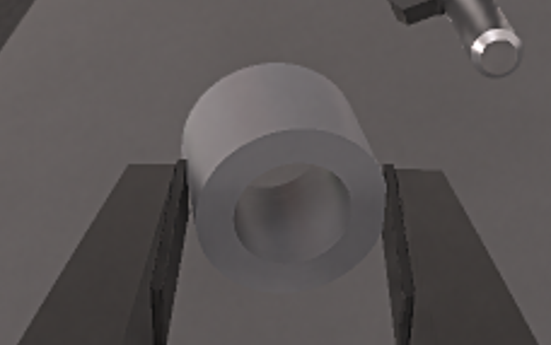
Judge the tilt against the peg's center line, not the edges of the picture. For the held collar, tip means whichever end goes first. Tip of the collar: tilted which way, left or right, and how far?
5.8° to the left
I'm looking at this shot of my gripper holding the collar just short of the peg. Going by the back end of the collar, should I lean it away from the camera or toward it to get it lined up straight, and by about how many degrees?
Toward the camera, 4.7°
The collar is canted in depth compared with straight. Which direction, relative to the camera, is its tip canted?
Toward the camera
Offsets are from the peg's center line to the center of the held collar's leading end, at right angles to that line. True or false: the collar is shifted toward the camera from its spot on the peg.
False
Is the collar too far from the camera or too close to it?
Too far from the camera, by 1 mm.
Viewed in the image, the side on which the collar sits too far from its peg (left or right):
Left
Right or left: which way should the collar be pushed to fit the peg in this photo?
It should be pushed to the right.
